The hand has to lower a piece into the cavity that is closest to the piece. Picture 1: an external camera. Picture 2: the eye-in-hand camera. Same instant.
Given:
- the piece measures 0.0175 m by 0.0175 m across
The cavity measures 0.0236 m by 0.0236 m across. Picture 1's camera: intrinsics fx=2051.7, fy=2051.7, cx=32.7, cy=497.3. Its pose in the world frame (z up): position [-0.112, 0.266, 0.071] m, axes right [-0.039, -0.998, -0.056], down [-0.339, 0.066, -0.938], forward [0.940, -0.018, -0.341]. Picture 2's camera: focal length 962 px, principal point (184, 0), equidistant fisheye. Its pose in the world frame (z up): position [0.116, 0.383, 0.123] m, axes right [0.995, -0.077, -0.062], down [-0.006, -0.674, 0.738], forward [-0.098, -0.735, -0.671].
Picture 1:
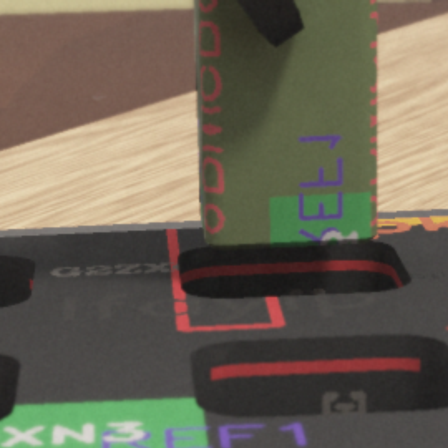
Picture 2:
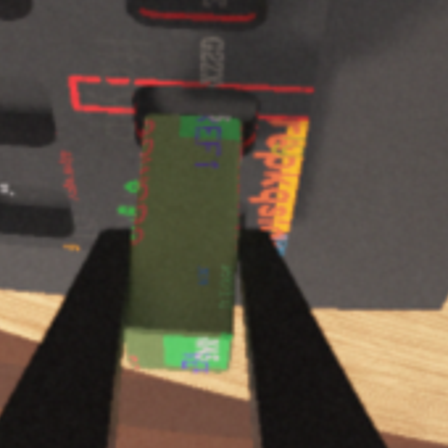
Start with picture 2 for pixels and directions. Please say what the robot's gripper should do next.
It's lined up and straight, so guide it straight in.
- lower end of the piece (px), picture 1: (286, 229)
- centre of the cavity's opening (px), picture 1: (290, 267)
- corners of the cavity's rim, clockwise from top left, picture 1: (175, 247), (388, 237), (417, 290), (182, 300)
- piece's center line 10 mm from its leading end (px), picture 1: (284, 134)
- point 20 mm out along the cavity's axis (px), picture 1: (287, 77)
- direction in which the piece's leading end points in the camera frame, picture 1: [0.06, 0.94, 0.34]
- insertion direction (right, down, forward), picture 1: [0.06, 0.94, 0.34]
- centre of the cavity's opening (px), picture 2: (195, 123)
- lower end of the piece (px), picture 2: (193, 140)
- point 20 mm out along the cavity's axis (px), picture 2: (189, 214)
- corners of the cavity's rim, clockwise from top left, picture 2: (130, 82), (261, 88), (253, 159), (136, 153)
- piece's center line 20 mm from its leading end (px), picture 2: (186, 233)
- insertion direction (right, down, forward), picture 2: [0.06, -0.74, 0.67]
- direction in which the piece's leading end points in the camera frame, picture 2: [0.06, -0.74, 0.67]
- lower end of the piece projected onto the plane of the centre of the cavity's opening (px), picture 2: (194, 121)
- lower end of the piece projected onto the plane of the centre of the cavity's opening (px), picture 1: (286, 268)
